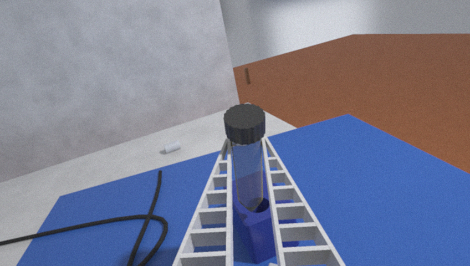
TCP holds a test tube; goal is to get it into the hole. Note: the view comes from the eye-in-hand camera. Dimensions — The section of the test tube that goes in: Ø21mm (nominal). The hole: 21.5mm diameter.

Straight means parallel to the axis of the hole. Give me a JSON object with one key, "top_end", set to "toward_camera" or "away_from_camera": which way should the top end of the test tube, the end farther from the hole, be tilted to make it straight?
{"top_end": "away_from_camera"}

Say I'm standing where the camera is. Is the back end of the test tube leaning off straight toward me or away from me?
Toward

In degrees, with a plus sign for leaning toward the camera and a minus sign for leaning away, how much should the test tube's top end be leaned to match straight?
-16°

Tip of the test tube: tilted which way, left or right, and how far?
5° to the left

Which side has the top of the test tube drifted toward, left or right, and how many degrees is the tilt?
Right, 5°

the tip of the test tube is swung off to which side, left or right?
left

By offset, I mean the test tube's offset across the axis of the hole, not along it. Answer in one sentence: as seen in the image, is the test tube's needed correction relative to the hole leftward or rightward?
Its needed correction is rightward.

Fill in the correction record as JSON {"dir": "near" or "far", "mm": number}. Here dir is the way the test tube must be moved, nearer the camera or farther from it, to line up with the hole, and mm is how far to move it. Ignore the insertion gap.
{"dir": "far", "mm": 14}
